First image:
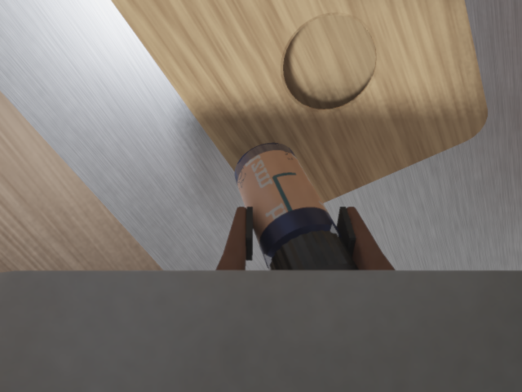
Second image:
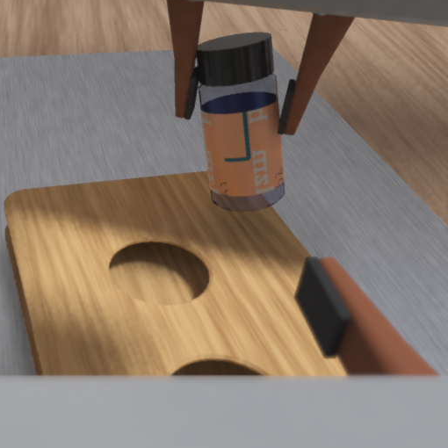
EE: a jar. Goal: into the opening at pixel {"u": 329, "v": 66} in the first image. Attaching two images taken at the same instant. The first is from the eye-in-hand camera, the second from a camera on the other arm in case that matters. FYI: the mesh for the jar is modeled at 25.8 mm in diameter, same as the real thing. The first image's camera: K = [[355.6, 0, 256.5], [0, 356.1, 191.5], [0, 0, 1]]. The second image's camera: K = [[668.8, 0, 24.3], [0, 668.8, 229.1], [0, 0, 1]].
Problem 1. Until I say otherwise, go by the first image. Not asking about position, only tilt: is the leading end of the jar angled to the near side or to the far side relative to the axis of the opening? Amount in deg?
Near side, 13 deg
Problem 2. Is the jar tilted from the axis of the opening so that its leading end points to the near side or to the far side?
Near side
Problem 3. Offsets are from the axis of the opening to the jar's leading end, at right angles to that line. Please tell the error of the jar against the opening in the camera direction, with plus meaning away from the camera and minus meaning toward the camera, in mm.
+28.9 mm
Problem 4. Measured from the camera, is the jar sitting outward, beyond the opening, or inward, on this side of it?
Outward
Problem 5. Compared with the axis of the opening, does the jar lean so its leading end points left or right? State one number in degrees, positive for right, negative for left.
-13
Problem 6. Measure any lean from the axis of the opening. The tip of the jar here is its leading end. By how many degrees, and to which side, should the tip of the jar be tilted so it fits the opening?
13° to the right
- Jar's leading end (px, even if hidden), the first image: [264, 166]
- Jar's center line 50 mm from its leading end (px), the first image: [311, 266]
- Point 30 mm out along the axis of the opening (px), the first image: [346, 95]
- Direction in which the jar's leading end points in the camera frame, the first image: [-0.28, -0.67, 0.69]
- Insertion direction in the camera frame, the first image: [0.00, -0.58, 0.82]
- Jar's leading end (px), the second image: [247, 199]
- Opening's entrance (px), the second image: [159, 268]
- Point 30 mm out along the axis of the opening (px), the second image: [169, 197]
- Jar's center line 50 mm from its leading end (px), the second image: [234, 64]
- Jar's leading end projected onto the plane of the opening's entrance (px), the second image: [242, 224]
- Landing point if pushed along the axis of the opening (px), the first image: [263, 152]
